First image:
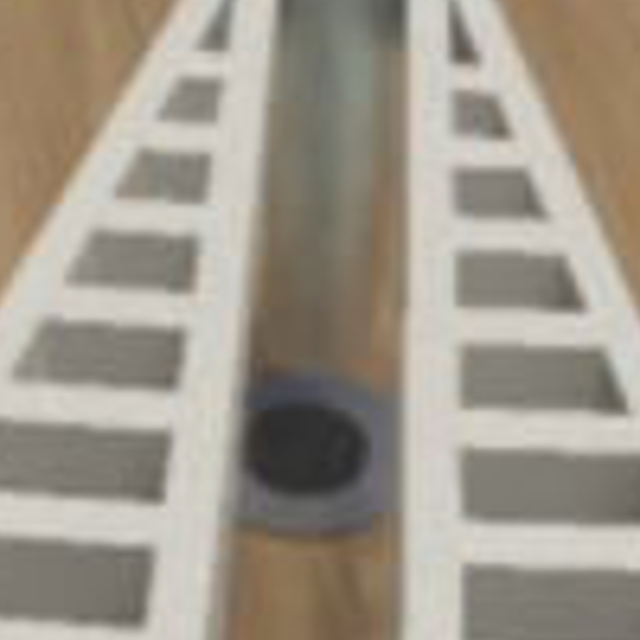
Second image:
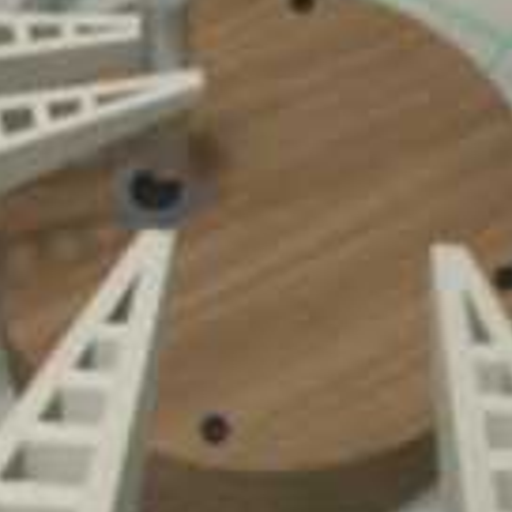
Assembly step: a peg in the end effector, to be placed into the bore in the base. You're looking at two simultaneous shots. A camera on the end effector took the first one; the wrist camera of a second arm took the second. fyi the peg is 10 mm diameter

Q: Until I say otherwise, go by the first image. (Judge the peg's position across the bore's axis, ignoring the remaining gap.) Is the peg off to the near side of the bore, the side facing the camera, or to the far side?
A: far

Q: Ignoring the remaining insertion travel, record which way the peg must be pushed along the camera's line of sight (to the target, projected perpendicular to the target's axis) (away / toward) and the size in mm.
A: Toward, 2.9 mm
